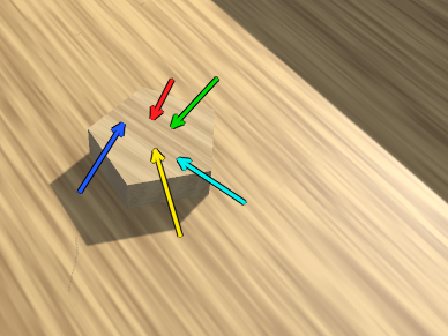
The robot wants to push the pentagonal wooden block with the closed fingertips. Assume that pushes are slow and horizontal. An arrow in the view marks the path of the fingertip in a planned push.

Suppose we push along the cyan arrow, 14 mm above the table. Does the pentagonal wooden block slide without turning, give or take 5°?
Yes
